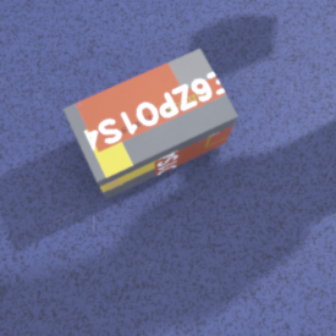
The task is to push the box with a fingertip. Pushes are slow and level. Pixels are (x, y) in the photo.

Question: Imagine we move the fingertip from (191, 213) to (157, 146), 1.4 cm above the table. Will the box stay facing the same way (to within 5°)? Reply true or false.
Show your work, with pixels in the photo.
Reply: In the photo, it goes mostly up.
The center of mass is at (151, 127). Projected to the push's height, it's at (151, 133).
The push's line passes through the center of mass.
Pushing up, through the center of mass, slides it with almost no turn.
Answer: true
